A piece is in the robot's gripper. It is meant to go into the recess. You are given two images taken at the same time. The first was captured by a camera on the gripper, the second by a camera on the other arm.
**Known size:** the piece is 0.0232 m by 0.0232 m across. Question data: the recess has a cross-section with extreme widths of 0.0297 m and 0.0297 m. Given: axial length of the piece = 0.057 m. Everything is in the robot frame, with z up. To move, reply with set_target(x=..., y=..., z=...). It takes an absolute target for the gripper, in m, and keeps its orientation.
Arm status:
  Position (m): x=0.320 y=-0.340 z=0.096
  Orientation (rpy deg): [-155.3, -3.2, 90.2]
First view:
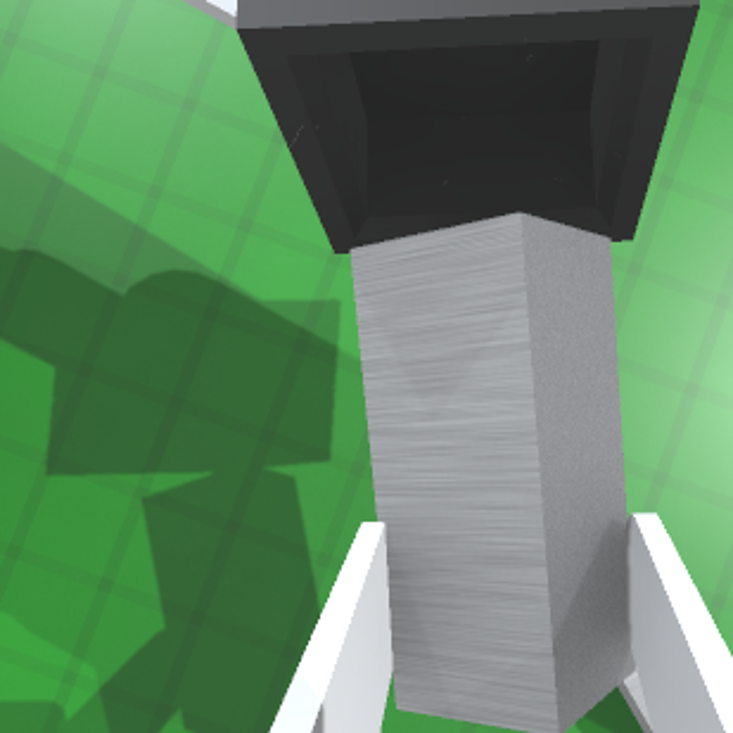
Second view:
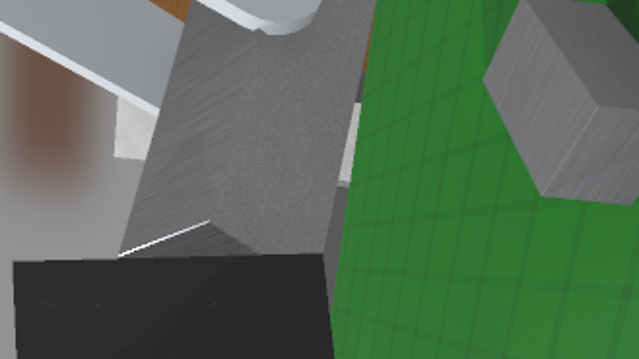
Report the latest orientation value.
[-155.3, -3.2, 90.2]
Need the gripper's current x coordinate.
0.320
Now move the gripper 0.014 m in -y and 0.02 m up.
set_target(x=0.320, y=-0.354, z=0.116)
